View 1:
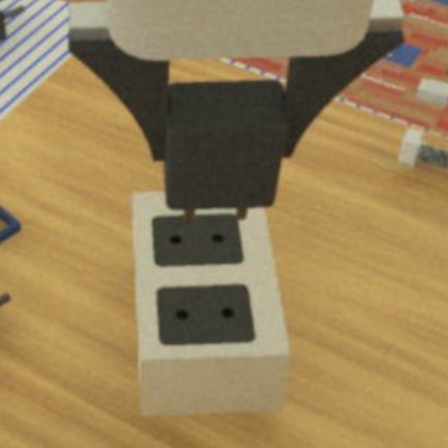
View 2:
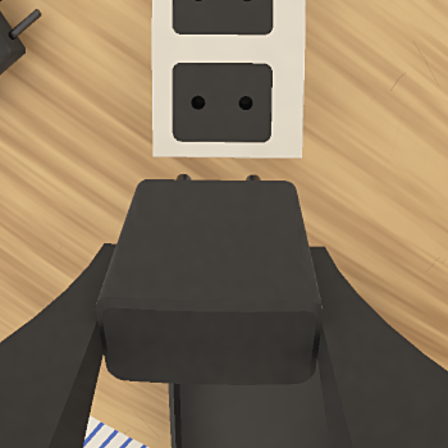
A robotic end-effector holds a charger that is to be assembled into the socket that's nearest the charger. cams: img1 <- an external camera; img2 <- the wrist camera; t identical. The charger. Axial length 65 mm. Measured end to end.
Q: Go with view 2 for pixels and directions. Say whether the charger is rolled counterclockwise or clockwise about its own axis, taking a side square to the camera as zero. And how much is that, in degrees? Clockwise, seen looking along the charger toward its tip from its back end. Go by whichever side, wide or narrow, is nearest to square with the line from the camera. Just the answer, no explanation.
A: Counterclockwise, 3.2°

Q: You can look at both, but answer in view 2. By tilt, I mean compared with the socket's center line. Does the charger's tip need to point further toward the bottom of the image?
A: Yes

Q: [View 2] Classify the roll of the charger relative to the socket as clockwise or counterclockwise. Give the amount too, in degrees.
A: 0.0°

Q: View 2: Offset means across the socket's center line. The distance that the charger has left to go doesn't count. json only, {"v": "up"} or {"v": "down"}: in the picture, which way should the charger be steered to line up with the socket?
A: {"v": "up"}

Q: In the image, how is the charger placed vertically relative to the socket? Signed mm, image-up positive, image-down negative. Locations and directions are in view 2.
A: -12.2 mm

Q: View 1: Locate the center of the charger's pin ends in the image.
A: (215, 217)

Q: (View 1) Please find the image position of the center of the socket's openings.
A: (204, 313)

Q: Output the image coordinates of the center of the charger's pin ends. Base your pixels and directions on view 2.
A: (218, 180)

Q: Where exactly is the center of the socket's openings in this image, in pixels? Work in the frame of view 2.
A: (221, 102)

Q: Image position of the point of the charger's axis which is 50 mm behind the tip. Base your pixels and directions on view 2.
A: (211, 296)

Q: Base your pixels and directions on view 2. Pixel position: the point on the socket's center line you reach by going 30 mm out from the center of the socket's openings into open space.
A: (219, 114)

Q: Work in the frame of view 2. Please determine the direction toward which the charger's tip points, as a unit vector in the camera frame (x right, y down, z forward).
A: [0.00, -0.33, 0.95]

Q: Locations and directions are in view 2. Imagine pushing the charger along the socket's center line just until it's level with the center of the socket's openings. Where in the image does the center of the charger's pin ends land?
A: (224, 133)

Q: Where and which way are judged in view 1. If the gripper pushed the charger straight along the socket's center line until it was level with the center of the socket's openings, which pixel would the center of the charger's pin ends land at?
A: (209, 337)
